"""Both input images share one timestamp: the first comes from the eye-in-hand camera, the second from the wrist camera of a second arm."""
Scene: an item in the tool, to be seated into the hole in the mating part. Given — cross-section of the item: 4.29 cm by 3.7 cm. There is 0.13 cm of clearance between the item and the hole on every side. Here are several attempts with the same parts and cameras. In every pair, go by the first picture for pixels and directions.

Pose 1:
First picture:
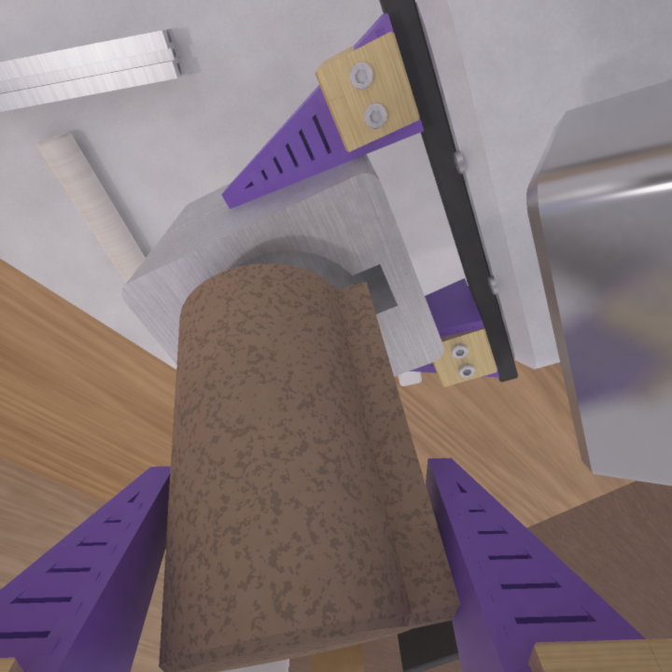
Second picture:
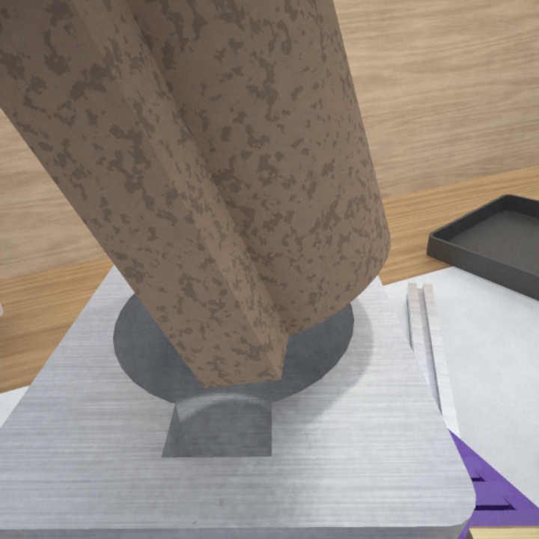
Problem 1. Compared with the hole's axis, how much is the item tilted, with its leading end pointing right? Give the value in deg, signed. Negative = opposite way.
-10
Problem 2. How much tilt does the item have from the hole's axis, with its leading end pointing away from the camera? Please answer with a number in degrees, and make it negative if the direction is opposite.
-18

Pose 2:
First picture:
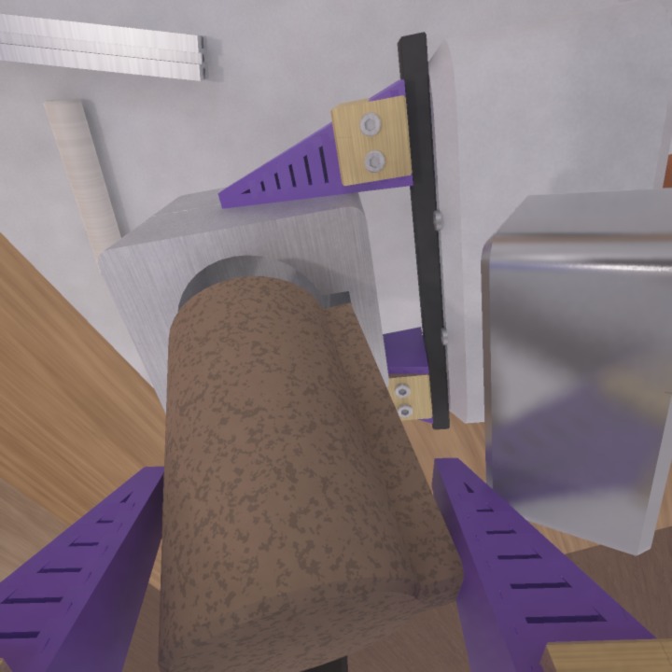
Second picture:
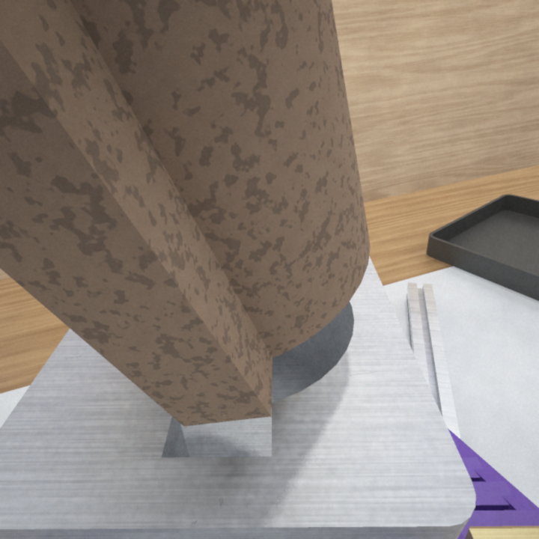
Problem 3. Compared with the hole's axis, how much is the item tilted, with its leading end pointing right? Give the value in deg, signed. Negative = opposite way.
-17
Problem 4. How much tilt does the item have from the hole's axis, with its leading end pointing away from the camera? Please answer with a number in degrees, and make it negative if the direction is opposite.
-9

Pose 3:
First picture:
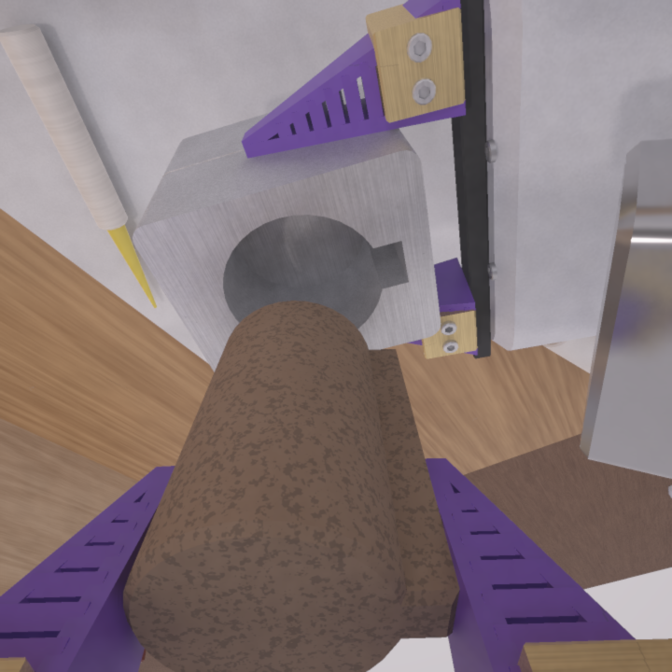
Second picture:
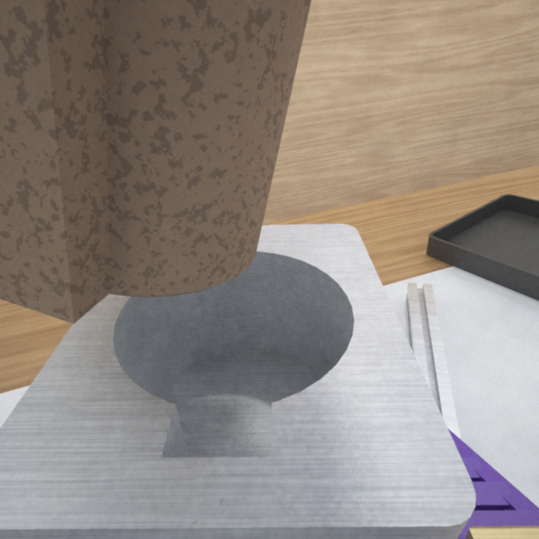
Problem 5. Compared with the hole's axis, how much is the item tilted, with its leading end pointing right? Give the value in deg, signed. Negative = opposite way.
5
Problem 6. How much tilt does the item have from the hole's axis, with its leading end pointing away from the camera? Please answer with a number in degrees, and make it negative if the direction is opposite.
13

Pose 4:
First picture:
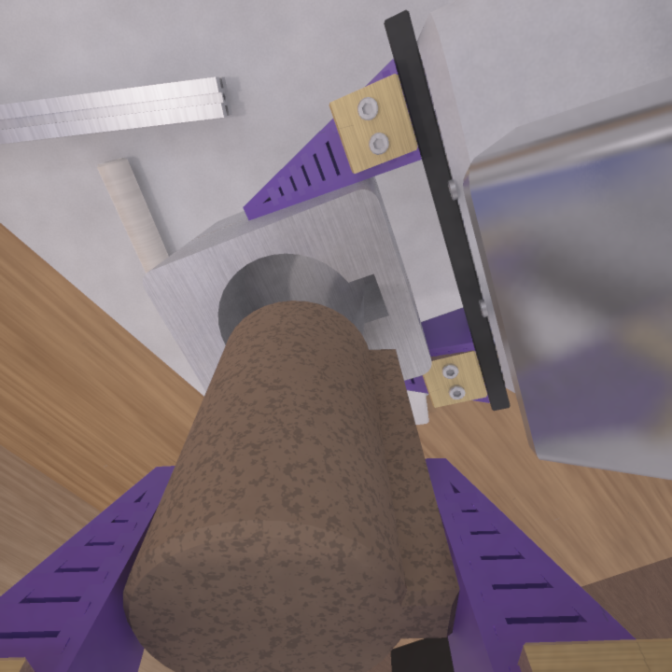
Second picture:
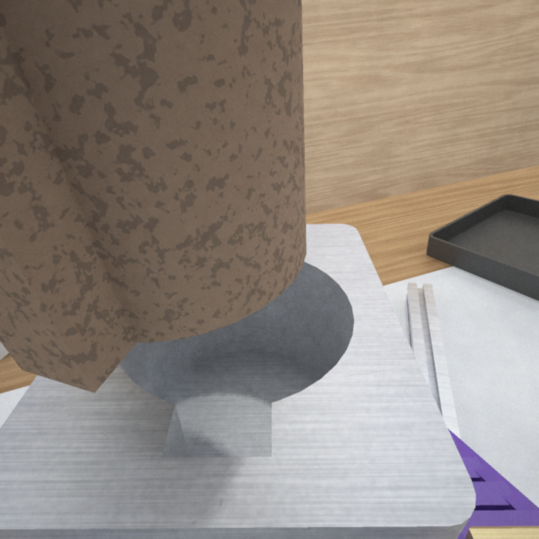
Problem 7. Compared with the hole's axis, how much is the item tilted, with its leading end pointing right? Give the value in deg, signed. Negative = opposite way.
-4
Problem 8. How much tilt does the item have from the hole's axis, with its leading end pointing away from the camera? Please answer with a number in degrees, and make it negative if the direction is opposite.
0
